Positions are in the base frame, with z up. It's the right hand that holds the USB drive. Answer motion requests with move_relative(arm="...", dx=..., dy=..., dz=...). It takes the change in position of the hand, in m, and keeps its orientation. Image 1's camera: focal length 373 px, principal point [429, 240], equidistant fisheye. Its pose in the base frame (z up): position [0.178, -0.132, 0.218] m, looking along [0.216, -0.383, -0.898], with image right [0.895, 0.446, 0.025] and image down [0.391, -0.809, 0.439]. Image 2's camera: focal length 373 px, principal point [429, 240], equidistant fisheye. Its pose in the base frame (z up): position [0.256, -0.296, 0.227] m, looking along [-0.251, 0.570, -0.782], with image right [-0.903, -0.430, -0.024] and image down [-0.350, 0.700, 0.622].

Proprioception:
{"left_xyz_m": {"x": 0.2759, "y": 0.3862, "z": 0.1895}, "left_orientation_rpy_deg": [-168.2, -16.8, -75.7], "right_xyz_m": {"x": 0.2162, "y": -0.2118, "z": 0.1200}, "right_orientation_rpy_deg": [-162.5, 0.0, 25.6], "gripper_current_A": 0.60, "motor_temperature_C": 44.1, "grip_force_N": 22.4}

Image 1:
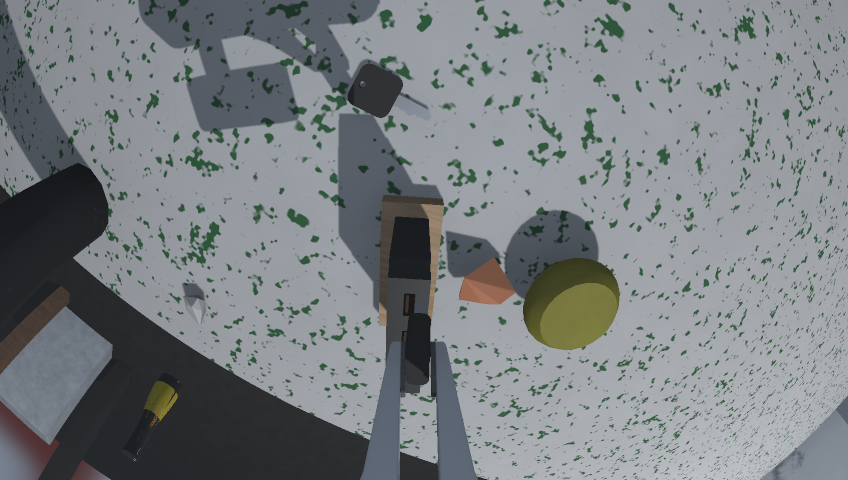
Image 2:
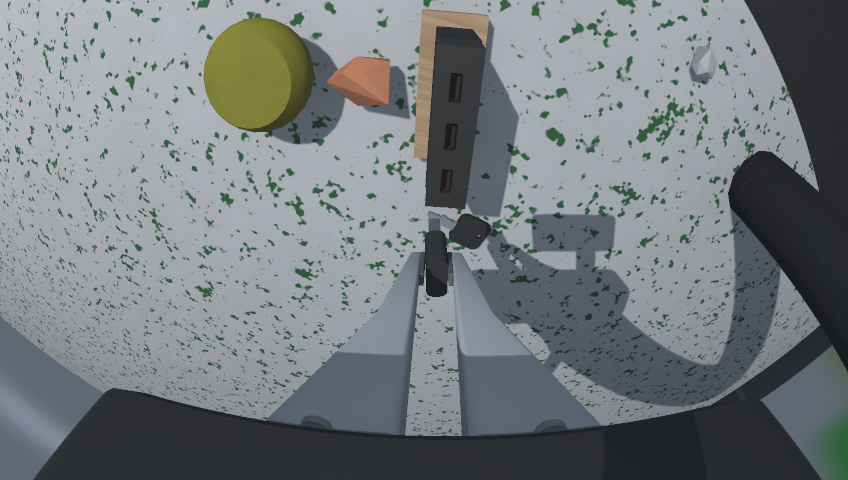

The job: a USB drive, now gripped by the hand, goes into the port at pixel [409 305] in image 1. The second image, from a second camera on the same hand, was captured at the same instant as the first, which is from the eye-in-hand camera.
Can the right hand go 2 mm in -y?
move_relative(arm="right", dx=0.0000, dy=-0.0020, dz=0.0000)
